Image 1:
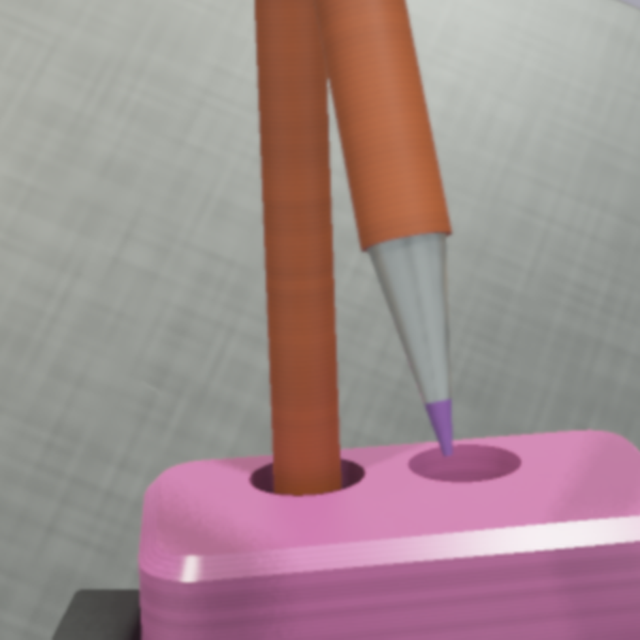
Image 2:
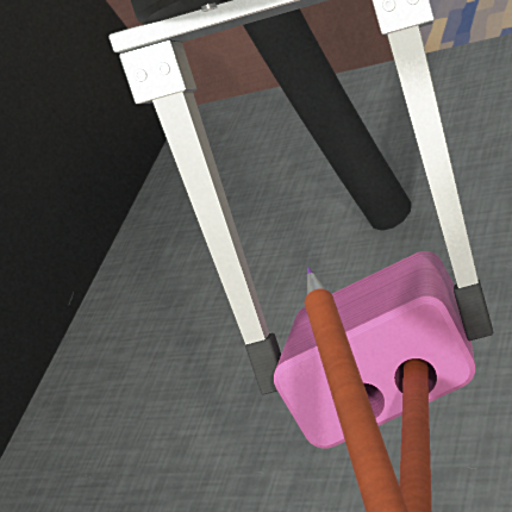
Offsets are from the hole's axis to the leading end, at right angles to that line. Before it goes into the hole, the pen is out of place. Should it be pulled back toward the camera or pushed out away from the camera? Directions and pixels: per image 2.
Pushed out

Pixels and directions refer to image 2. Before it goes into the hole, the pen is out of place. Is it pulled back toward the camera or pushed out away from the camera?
Pulled back

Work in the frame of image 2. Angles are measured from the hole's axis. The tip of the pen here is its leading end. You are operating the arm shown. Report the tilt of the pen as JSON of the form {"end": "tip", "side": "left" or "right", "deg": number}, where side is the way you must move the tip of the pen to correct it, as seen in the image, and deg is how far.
{"end": "tip", "side": "right", "deg": 18}

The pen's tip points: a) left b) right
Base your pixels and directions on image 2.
a

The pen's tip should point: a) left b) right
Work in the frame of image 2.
b

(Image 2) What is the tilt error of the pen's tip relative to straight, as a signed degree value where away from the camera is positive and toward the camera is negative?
-10°

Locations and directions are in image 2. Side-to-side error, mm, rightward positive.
-26.7 mm
